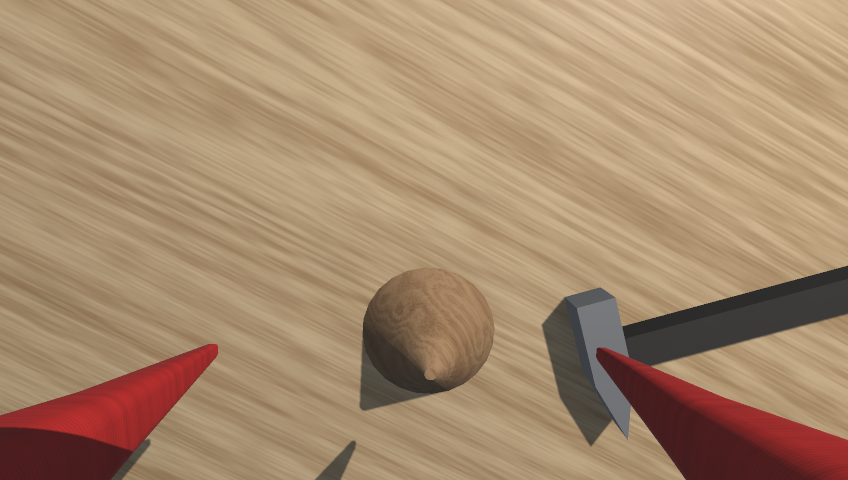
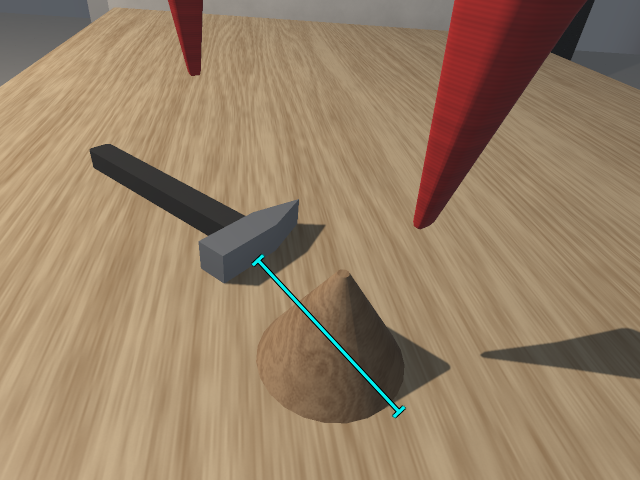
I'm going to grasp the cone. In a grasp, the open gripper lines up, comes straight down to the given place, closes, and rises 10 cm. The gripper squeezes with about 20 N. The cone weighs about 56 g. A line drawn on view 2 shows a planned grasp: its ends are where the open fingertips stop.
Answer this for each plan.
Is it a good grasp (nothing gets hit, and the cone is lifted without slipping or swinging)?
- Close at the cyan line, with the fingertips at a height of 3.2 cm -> No
